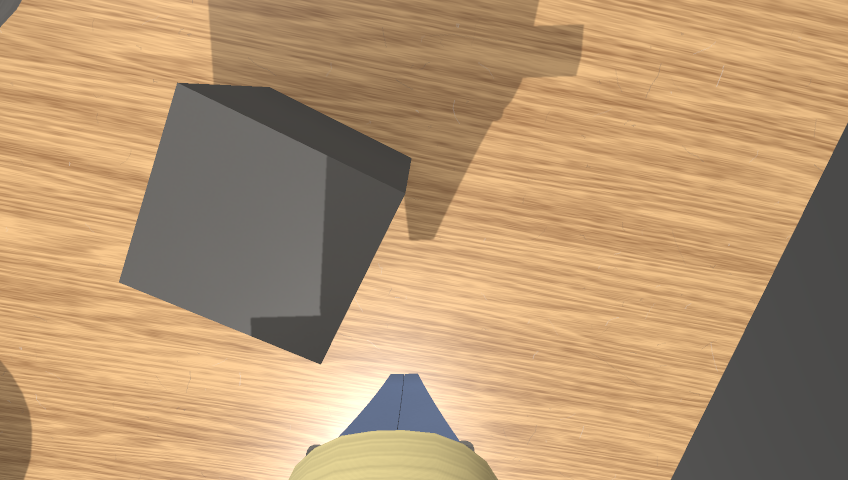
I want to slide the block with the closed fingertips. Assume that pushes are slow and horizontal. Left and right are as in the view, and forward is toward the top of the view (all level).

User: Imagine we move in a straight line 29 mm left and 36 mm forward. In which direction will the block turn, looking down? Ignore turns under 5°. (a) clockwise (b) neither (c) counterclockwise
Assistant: a

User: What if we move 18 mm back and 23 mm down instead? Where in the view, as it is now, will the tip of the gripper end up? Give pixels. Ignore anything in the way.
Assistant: [407, 380]

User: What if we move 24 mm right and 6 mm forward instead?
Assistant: [468, 365]

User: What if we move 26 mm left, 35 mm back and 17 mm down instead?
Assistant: [348, 421]

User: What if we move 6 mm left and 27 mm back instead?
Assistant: [389, 436]
